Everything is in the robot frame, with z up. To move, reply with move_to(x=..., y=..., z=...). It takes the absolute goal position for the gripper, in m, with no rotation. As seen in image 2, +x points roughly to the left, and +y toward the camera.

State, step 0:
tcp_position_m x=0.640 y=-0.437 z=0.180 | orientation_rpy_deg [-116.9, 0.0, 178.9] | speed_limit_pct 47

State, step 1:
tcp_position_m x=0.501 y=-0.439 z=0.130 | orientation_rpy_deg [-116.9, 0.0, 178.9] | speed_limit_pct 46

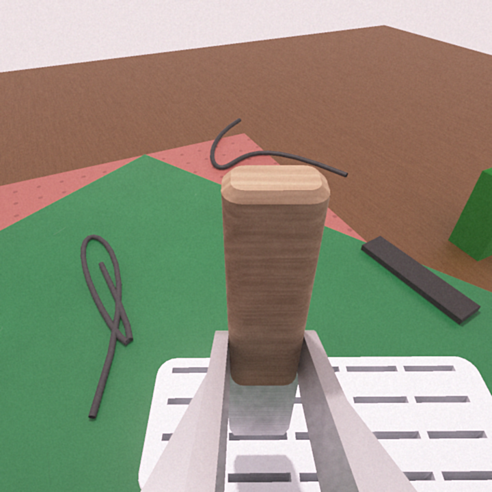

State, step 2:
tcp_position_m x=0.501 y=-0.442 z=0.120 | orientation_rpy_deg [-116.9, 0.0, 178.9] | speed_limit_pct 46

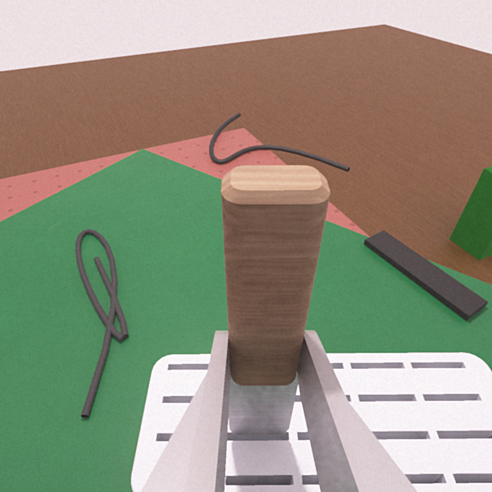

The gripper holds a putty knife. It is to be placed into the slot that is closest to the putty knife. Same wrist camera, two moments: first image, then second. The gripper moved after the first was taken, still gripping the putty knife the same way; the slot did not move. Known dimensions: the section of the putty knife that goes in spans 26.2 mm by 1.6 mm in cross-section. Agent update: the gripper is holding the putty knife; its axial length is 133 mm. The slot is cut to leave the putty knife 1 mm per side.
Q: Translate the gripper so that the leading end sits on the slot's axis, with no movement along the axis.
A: move_to(x=0.501, y=-0.442, z=0.120)
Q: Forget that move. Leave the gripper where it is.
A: move_to(x=0.501, y=-0.442, z=0.120)
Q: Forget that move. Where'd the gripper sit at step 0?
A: x=0.640 y=-0.437 z=0.180
